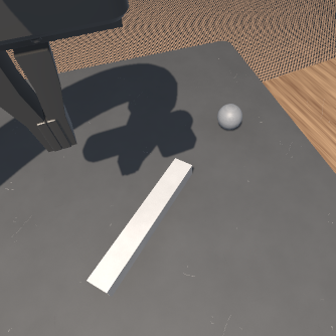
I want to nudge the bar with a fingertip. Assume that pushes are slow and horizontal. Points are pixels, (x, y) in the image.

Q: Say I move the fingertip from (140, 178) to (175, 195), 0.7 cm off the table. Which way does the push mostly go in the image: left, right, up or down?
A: right

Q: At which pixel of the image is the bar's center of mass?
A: (147, 219)

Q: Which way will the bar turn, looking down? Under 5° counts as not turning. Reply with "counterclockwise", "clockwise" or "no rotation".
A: clockwise
